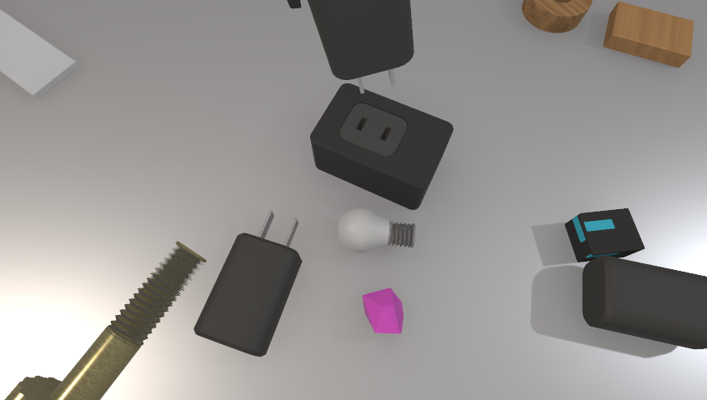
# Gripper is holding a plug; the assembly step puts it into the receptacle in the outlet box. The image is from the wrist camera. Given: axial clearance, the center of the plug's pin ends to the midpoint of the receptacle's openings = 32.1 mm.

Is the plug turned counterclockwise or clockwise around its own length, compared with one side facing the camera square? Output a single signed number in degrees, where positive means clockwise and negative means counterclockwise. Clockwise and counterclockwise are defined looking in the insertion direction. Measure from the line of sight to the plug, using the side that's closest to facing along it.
-1.5

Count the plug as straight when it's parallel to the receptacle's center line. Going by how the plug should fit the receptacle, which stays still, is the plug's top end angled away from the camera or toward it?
The top end is angled 1.8 degrees away from the camera.

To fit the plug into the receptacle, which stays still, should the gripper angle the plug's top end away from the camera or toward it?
Angle the top end 1.8 degrees toward the camera.

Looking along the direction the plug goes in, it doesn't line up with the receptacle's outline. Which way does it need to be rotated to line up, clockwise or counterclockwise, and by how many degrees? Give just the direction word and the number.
clockwise 35.2

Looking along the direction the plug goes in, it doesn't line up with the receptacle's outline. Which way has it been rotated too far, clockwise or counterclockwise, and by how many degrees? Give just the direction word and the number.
counterclockwise 35.2

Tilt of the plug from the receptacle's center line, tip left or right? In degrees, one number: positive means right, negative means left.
11.4

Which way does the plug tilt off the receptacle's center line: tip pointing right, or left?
Right
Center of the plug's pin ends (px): (376, 84)
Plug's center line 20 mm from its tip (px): (369, 45)
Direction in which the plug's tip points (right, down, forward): [0.19, 0.43, 0.88]
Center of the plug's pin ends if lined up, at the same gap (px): (377, 83)
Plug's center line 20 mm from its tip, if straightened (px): (379, 47)
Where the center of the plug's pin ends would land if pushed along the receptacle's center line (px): (373, 128)
